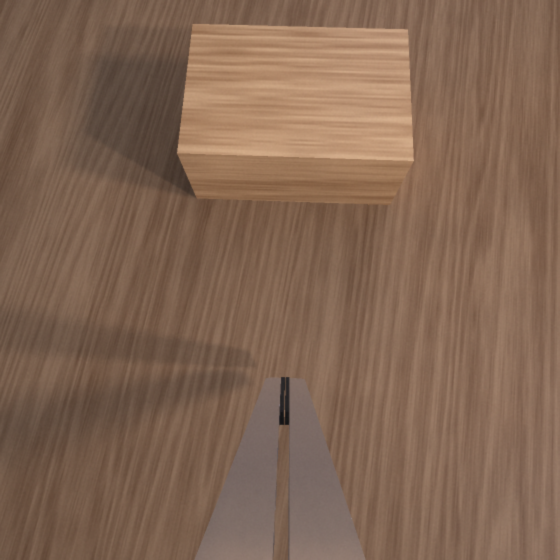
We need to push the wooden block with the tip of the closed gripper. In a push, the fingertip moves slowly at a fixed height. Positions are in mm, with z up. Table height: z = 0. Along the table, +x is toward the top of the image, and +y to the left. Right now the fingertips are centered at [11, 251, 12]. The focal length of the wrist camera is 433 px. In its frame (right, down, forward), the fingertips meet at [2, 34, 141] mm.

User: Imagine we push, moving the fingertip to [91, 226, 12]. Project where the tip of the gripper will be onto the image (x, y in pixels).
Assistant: [351, 163]

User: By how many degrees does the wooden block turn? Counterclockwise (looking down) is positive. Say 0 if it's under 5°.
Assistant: 13

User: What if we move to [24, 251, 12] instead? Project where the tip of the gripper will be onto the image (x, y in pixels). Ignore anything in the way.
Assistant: [285, 344]
